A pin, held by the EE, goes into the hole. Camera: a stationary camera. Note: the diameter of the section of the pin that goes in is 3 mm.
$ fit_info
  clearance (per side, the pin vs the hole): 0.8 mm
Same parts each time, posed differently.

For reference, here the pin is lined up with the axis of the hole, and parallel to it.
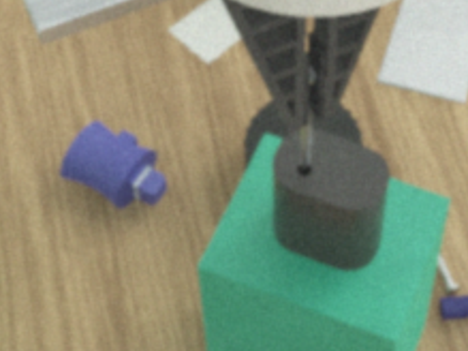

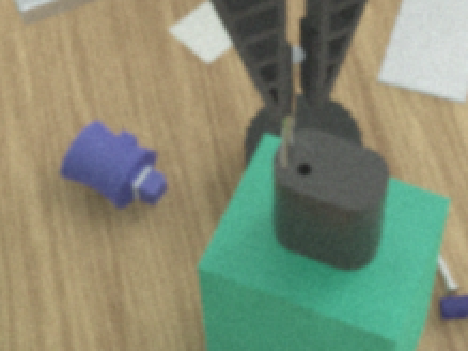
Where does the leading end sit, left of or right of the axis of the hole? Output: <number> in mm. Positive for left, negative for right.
5.7
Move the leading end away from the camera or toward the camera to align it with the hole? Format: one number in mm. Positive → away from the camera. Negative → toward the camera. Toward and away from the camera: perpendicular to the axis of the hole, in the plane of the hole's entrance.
2.0
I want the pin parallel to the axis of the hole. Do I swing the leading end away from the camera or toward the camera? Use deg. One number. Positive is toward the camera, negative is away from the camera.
-6
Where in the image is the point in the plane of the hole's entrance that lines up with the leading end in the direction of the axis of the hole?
(285, 175)
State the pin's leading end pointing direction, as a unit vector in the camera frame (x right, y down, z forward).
[-0.09, 0.71, 0.70]
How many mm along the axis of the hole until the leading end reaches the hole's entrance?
2.9 mm

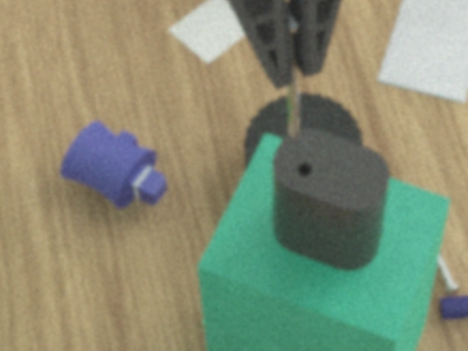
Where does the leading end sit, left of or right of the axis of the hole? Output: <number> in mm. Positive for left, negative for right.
3.1
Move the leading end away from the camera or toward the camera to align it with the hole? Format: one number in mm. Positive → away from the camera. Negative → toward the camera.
-3.4
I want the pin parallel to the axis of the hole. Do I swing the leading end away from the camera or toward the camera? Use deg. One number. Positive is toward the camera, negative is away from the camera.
-7
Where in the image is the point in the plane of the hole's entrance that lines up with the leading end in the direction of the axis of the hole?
(294, 159)
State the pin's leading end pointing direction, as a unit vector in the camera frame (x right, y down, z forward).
[-0.01, 0.71, 0.70]
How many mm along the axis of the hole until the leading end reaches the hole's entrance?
9.8 mm

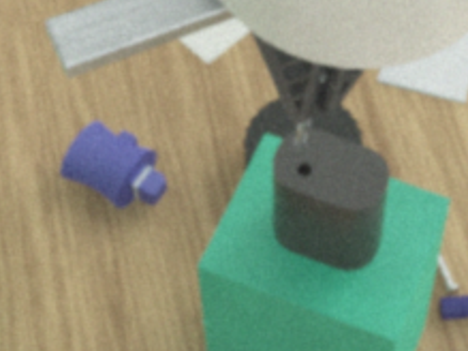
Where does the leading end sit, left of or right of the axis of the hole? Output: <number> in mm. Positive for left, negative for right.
2.0
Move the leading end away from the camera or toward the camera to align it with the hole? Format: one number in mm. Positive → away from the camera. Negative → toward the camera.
-2.4
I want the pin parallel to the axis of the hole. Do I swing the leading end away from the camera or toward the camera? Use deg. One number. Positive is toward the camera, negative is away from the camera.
8
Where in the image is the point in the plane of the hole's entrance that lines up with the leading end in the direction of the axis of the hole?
(297, 162)
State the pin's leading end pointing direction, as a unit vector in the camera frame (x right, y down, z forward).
[-0.15, 0.50, 0.85]
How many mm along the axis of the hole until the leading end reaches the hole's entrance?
7.9 mm

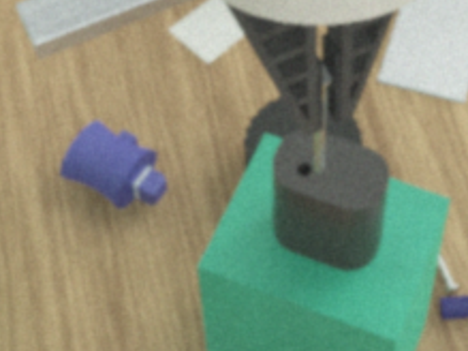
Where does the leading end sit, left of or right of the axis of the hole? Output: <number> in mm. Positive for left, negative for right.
-3.9
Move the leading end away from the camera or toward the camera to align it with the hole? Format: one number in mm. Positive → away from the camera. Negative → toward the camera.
7.7
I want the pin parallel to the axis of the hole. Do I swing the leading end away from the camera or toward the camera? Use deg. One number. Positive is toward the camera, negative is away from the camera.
0
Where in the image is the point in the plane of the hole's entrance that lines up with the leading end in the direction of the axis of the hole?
(316, 192)
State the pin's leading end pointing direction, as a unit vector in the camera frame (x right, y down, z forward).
[-0.06, 0.63, 0.78]
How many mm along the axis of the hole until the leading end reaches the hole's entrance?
10.0 mm
